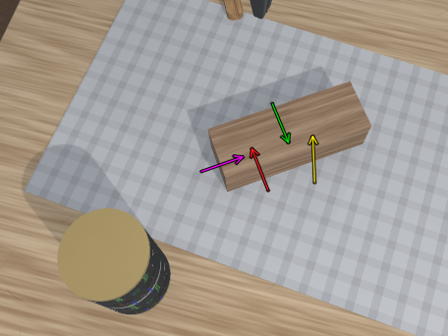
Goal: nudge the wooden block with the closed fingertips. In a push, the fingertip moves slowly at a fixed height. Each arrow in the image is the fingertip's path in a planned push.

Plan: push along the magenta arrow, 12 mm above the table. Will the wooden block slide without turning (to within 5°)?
Yes.
